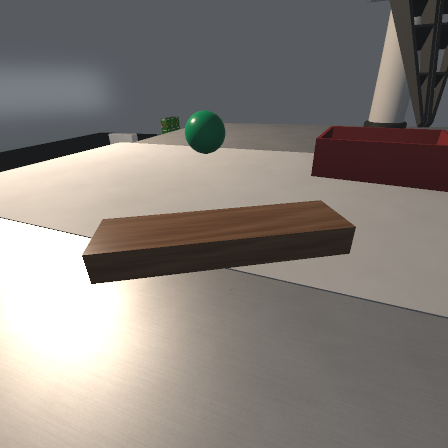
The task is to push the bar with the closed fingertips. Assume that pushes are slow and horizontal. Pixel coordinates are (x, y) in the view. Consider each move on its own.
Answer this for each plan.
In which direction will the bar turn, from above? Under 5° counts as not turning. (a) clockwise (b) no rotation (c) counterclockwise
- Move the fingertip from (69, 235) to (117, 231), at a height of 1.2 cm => b
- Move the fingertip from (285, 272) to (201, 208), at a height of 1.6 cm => c
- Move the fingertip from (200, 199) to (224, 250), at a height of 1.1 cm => c
